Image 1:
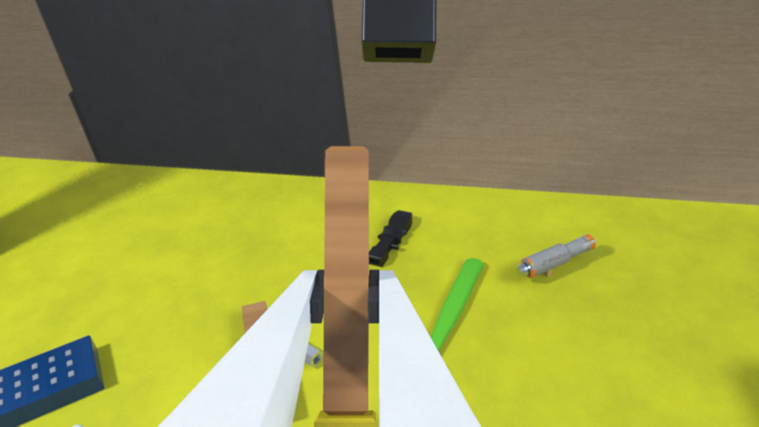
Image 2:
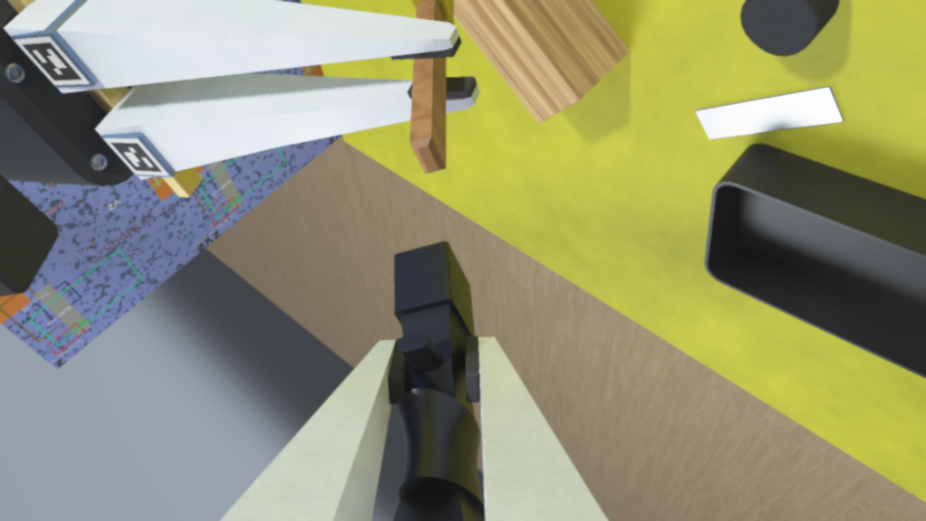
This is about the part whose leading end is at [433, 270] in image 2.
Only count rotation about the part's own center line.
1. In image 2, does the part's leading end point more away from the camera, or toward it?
Away
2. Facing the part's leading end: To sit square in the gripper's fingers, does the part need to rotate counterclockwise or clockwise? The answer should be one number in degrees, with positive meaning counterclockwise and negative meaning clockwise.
16
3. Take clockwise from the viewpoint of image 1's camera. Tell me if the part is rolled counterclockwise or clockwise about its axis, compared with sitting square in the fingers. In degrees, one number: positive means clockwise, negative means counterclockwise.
16
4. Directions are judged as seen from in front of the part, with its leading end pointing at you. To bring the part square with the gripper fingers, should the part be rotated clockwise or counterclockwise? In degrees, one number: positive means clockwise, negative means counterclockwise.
-16
